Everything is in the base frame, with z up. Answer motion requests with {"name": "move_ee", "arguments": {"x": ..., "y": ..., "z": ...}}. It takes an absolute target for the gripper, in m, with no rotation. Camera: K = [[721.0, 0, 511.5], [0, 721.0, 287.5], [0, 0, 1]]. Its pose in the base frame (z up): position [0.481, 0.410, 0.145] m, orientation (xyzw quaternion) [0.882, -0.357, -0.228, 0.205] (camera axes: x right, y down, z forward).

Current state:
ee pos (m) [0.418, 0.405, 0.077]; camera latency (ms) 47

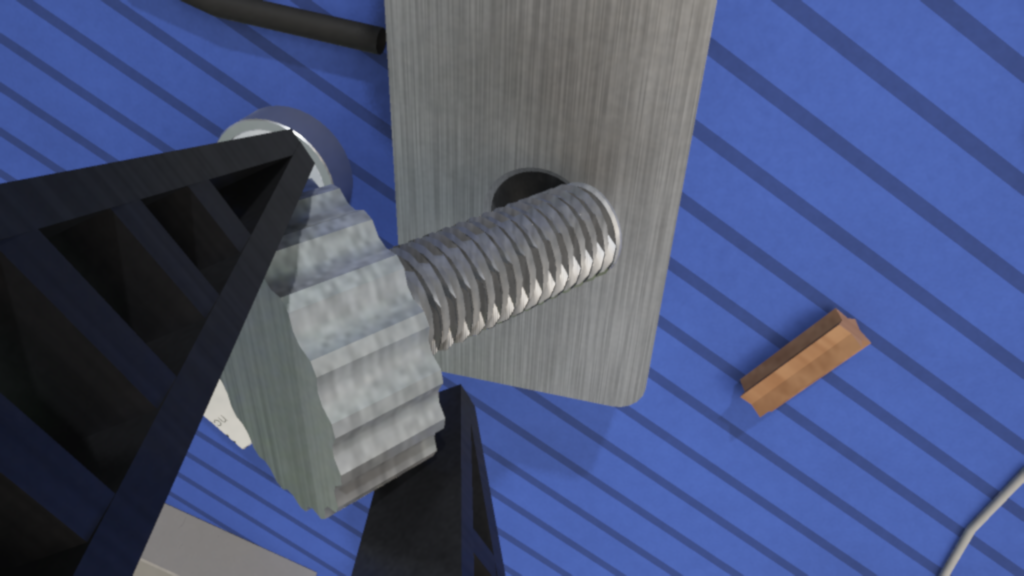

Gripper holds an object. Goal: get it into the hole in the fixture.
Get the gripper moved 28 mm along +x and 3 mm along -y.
{"name": "move_ee", "arguments": {"x": 0.446, "y": 0.402, "z": 0.077}}

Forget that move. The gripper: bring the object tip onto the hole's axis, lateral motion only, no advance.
{"name": "move_ee", "arguments": {"x": 0.407, "y": 0.410, "z": 0.077}}
